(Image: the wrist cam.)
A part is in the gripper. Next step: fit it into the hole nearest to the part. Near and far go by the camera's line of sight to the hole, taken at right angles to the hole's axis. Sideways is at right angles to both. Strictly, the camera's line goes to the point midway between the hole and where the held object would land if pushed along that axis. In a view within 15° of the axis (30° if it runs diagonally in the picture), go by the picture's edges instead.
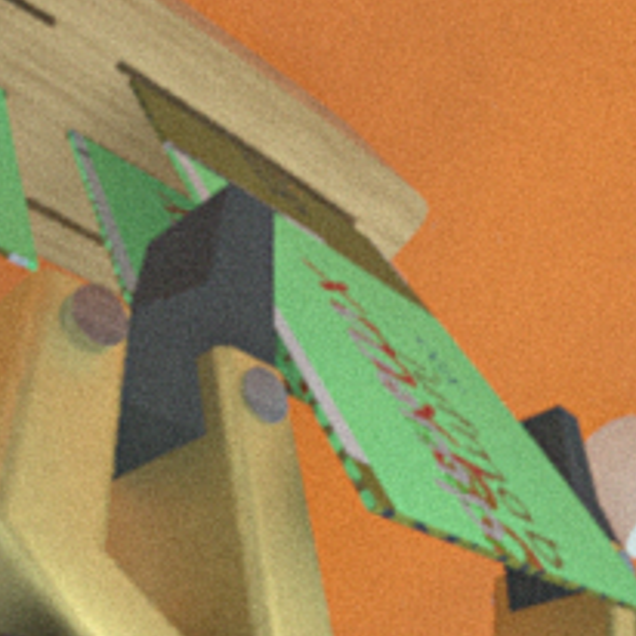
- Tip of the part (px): (261, 166)
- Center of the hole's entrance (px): (247, 149)
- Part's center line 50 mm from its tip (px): (395, 349)
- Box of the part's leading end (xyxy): [134, 82, 366, 239]
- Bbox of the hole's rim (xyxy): [118, 63, 355, 225]
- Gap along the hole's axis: 6.5 mm
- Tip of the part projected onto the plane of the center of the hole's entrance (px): (249, 150)
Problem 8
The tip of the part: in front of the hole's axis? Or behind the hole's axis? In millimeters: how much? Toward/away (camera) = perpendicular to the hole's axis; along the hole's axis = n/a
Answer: Behind, 0.3 mm
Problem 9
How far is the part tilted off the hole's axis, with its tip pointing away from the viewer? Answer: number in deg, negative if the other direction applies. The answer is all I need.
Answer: 0
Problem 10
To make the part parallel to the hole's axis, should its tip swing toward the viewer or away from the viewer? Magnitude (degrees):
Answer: 0°
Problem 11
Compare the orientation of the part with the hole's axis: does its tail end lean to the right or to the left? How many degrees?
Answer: 0°
